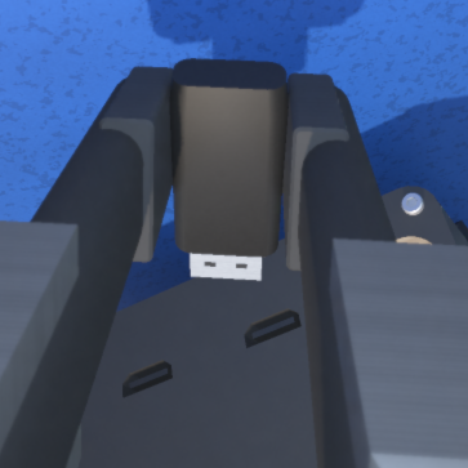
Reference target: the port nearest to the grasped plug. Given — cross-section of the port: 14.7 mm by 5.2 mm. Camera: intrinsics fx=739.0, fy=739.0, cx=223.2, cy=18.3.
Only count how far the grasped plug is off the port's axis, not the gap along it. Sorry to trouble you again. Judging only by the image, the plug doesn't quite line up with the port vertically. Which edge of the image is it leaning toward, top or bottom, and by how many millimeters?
Top, 4.5 mm
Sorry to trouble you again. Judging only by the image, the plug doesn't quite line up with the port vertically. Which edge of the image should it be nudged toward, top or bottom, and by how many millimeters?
Bottom, 4.5 mm
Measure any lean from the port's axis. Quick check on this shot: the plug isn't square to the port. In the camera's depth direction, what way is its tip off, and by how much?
Away from the camera, 14°
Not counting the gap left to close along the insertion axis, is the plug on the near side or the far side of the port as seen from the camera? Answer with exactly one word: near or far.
near
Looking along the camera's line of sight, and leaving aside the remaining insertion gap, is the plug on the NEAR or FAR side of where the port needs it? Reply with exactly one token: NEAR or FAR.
NEAR
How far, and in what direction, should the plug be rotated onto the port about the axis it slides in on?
10 degrees counterclockwise
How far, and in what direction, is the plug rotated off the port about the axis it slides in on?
10 degrees clockwise
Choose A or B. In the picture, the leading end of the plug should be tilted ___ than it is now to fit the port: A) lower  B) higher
B
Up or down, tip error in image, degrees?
Down 31°
